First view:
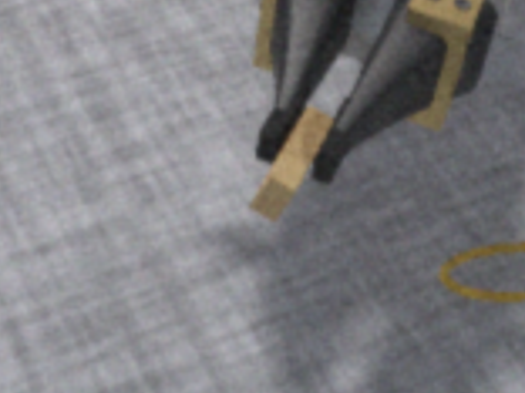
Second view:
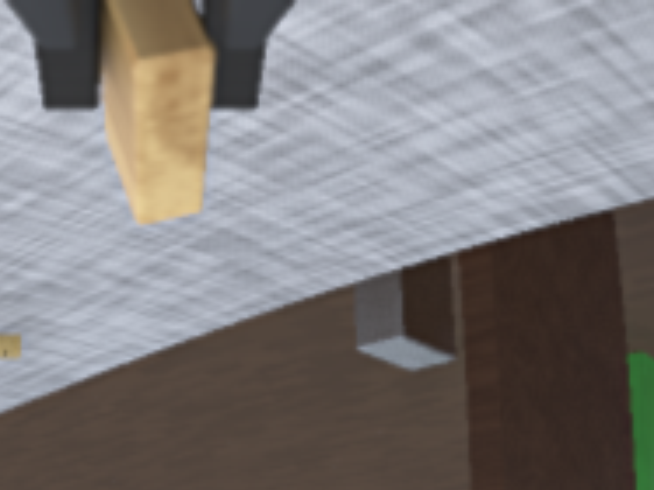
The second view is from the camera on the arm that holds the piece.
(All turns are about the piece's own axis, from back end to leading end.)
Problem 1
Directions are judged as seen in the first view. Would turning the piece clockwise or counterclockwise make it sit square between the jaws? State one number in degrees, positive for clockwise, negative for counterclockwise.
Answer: -16

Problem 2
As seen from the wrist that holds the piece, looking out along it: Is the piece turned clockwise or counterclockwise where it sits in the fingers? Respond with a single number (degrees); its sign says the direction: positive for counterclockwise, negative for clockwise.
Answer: 16
